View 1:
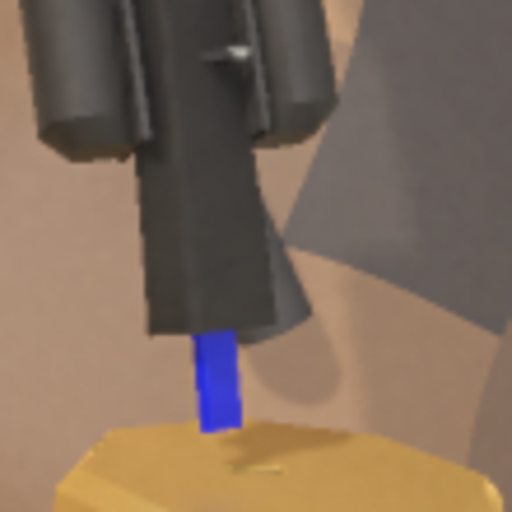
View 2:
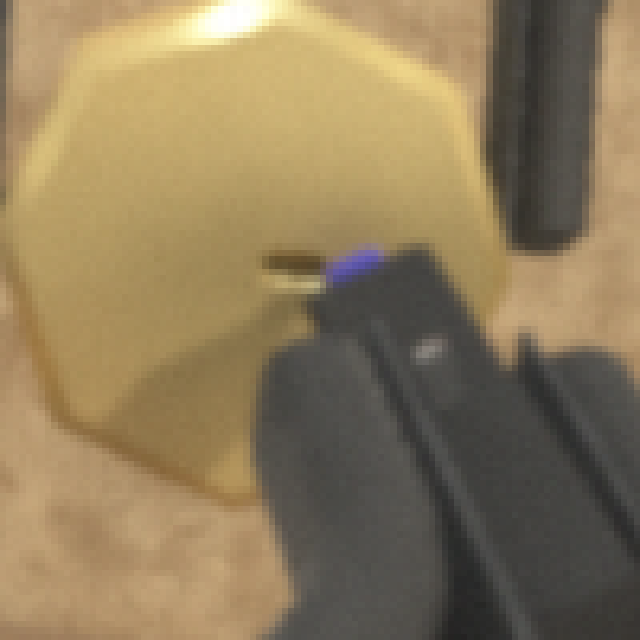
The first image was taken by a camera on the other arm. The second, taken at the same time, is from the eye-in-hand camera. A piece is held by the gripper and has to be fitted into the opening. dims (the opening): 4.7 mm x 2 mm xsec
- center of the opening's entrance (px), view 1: (257, 469)
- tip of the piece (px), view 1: (221, 429)
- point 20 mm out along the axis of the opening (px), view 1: (276, 216)
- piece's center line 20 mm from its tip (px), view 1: (196, 169)
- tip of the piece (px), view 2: (352, 266)
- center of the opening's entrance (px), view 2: (295, 267)
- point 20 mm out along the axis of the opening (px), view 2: (329, 329)
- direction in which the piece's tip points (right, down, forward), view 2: [-0.02, -0.40, 0.92]
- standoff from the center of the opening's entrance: 3.4 mm
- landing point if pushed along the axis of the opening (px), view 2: (345, 256)
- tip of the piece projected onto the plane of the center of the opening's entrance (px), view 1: (218, 472)
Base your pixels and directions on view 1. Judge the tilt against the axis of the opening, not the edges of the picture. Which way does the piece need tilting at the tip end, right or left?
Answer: Left
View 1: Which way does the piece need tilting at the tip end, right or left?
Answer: Left
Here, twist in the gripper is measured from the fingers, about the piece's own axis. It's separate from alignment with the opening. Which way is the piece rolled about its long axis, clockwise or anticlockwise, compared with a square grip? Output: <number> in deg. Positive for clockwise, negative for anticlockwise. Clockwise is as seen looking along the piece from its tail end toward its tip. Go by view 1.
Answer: -29
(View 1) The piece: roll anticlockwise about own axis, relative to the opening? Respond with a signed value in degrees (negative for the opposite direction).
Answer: 29
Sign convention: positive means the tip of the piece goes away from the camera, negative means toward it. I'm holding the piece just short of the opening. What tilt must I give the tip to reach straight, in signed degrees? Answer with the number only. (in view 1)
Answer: 7
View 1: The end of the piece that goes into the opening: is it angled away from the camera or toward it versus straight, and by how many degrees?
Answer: Toward the camera, 7°
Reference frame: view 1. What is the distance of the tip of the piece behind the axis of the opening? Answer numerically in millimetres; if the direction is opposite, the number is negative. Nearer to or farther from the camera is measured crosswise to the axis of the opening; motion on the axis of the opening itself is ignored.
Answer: -2.0
